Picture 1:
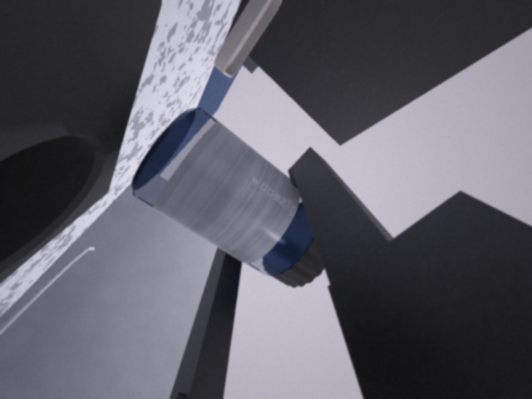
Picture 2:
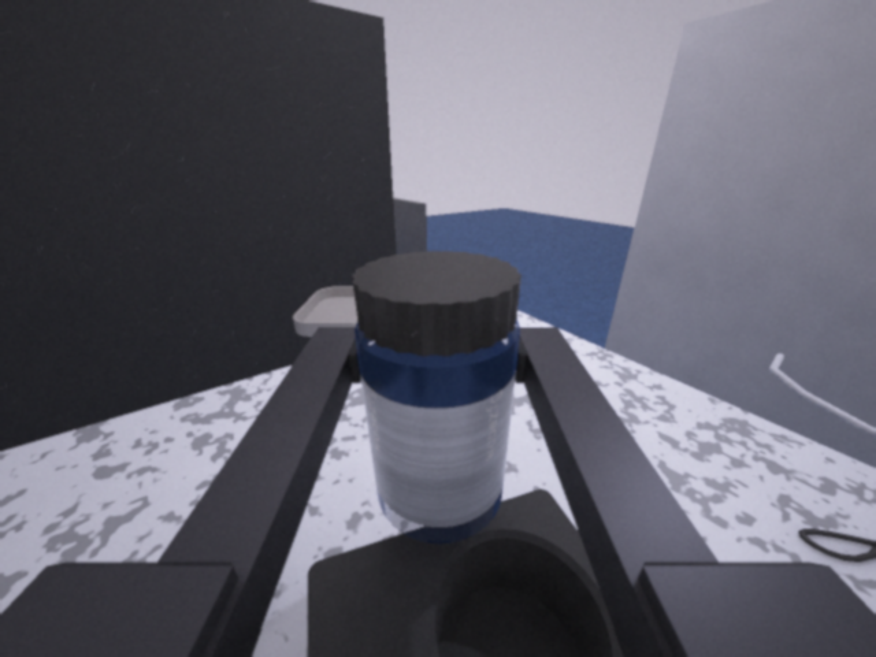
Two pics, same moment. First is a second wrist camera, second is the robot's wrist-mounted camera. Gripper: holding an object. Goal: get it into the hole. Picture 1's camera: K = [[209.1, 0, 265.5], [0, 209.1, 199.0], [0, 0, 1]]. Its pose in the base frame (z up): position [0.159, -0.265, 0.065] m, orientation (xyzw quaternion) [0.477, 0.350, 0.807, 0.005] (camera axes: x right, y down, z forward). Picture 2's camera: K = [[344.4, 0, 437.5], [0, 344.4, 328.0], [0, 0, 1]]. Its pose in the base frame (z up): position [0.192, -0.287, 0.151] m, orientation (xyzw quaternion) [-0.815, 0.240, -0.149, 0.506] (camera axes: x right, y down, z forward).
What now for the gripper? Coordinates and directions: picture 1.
Shift the object 38.4 mm down in the image and 12.3 mm toward the camera. Then push it straight in.
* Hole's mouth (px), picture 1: [31, 212]
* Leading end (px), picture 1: [166, 149]
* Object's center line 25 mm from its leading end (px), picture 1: [218, 186]
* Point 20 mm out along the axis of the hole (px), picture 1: [104, 248]
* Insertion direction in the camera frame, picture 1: [-0.77, -0.57, -0.30]
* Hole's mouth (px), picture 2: [520, 618]
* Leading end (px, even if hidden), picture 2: [439, 484]
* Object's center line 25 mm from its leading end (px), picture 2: [439, 431]
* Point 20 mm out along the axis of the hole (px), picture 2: [529, 577]
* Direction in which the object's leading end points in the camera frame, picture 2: [0.01, 0.89, 0.45]
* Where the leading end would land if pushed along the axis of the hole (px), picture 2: [439, 509]
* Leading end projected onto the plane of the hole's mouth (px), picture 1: [133, 127]
